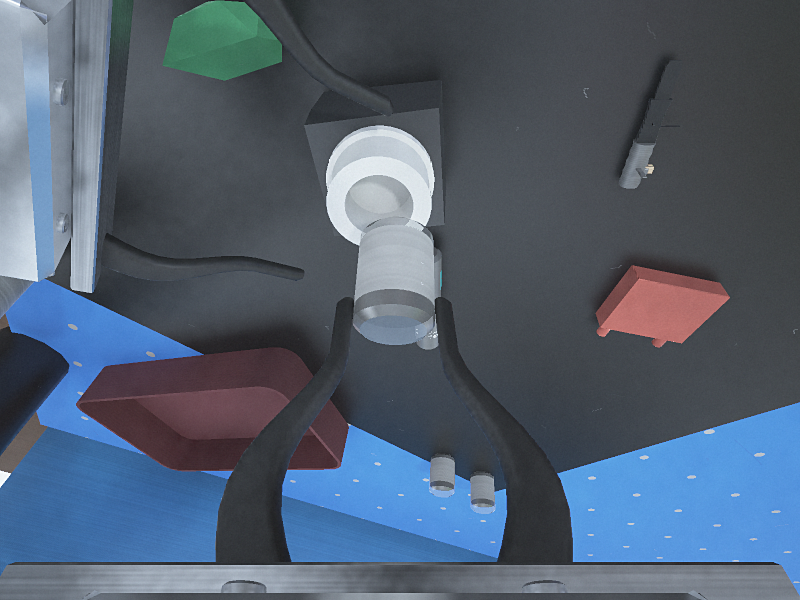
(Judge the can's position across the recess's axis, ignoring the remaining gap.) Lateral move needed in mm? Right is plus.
-5.7 mm
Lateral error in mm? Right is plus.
5.7 mm
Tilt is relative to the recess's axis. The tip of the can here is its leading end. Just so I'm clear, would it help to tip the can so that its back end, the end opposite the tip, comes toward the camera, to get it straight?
Yes
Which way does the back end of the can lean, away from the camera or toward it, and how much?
Away from the camera, 16 degrees.
